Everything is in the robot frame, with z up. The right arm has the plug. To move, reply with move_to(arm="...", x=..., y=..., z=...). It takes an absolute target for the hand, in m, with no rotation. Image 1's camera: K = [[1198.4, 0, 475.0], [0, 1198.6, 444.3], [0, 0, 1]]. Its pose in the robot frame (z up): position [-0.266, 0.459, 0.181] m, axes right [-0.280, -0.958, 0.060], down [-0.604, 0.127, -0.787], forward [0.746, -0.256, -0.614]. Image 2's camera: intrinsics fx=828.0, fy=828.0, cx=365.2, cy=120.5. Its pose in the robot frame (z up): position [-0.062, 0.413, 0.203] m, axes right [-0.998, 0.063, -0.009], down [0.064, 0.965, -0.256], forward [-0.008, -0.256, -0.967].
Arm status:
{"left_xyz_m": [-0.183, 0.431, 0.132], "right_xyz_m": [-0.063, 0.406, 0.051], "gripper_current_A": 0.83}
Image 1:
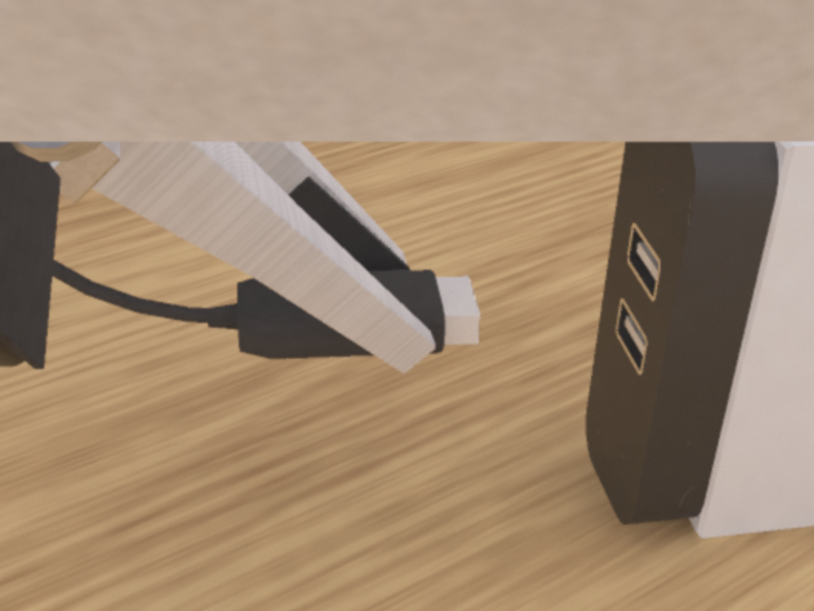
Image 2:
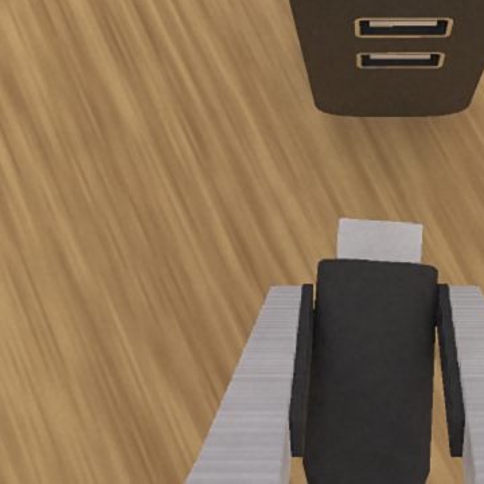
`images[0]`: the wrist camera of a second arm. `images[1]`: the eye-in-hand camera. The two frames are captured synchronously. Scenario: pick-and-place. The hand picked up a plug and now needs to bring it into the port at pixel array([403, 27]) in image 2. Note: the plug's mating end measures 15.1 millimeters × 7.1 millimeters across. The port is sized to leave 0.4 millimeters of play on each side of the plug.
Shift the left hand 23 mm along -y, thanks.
move_to(arm="left", x=-0.183, y=0.408, z=0.132)
